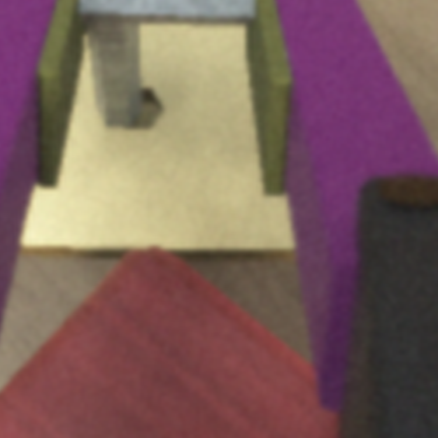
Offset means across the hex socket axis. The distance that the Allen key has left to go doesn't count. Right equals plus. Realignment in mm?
2.5 mm

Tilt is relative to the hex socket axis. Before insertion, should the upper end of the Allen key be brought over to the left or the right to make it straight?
left
